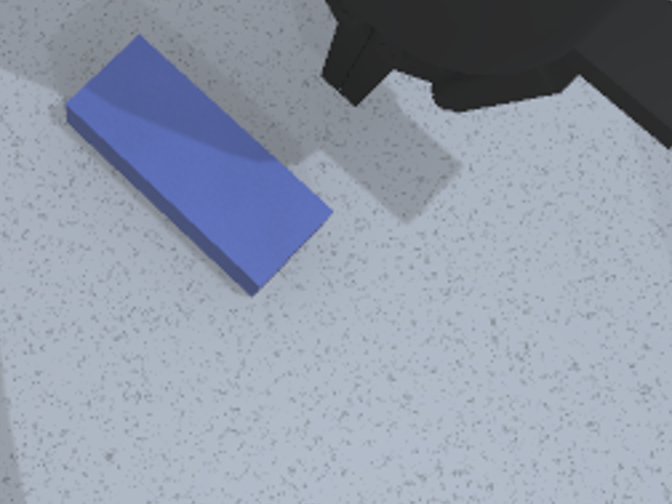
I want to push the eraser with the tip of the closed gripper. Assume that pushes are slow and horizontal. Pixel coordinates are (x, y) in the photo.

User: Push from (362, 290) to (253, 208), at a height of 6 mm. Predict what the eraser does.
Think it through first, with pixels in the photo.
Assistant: In the photo, it goes mostly left.
The center of mass is at (195, 165).
The push's line passes through the center of mass.
Pushing left, through the center of mass, slides it with almost no turn.
Answer: It slides along with almost no turn.
